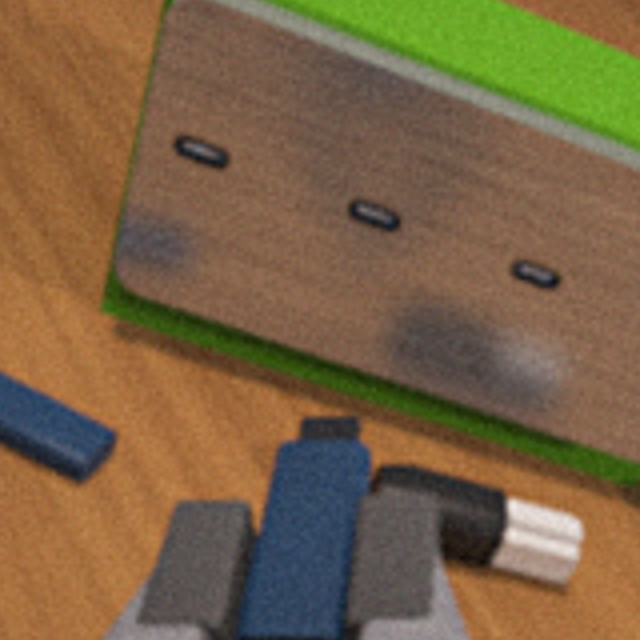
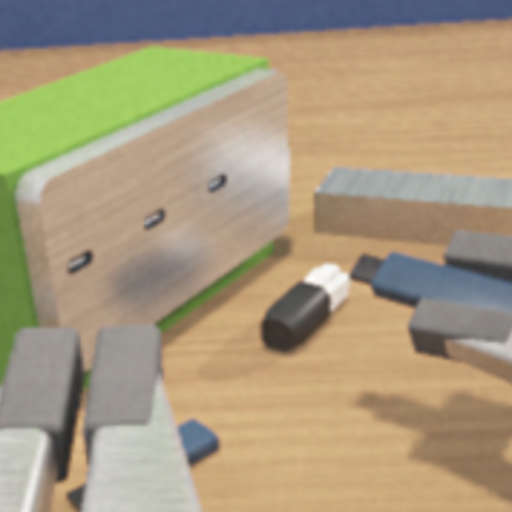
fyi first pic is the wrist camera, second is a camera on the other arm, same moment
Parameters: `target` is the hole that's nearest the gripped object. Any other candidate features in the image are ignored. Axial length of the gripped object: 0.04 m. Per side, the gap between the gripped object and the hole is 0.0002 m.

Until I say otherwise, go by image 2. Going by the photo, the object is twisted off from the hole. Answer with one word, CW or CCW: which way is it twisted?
CCW
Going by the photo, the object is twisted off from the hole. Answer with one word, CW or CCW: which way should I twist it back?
CW
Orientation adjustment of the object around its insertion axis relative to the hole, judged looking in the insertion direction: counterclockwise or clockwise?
clockwise
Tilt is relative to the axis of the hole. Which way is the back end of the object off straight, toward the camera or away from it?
Away from the camera, by 2°.
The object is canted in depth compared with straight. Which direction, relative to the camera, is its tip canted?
Toward the camera
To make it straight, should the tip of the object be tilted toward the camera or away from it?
The tip should be tilted 2° away from the camera.
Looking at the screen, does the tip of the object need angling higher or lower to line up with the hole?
Lower
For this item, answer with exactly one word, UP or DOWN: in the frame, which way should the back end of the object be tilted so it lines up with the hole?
UP
